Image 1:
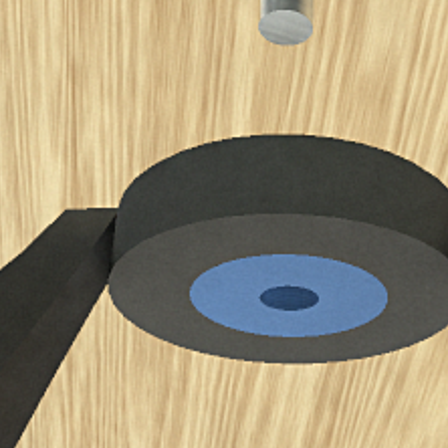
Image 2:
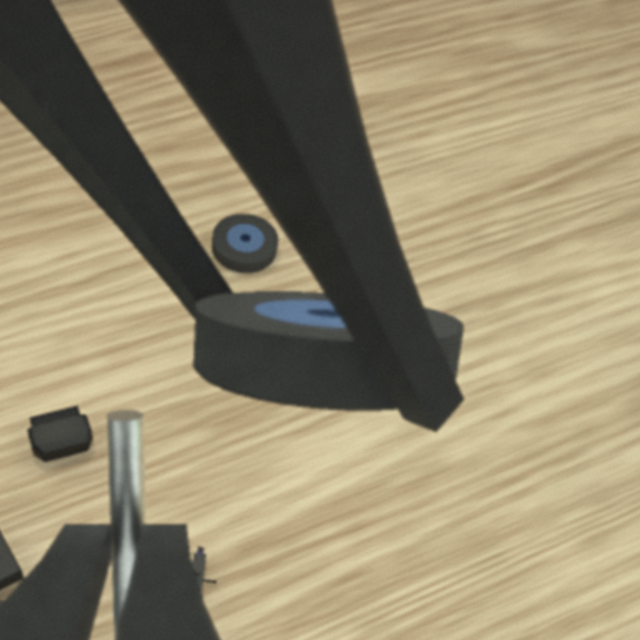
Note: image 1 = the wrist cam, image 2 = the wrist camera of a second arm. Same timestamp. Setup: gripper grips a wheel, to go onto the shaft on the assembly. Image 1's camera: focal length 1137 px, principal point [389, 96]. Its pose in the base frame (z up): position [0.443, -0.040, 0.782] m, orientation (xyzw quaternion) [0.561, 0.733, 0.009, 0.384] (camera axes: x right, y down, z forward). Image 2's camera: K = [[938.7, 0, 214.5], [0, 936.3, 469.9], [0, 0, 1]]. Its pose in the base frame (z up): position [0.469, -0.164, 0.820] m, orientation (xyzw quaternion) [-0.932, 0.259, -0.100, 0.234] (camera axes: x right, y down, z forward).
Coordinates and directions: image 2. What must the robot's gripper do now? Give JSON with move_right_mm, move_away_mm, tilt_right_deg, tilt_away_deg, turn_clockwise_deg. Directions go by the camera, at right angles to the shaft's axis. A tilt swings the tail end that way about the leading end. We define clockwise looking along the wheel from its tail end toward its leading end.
{"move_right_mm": -29.9, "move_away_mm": -18.0, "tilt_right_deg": -3, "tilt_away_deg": -2, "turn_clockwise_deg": 0}
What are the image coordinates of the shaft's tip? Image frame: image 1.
[285, 28]
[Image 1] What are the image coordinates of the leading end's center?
[292, 221]
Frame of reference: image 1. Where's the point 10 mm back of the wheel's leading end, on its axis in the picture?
[289, 296]
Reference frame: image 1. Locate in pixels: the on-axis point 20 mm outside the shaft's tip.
[275, 198]
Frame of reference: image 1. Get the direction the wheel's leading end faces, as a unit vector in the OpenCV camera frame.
[-0.01, -0.83, 0.56]
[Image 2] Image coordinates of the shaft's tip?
[125, 415]
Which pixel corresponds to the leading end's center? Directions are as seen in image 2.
[322, 375]
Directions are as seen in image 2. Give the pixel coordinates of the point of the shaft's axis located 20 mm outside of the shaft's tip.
[121, 276]
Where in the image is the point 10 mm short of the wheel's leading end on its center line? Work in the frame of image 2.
[328, 314]
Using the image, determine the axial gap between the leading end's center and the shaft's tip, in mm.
1.3 mm
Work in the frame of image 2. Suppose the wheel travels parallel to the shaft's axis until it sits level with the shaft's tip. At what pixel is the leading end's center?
[321, 383]
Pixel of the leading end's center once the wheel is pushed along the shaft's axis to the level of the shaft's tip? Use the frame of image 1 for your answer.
[292, 212]
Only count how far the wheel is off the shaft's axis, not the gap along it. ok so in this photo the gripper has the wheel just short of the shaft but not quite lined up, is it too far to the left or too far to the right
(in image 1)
too far to the right
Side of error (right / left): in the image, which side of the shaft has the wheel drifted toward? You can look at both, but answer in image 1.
Right
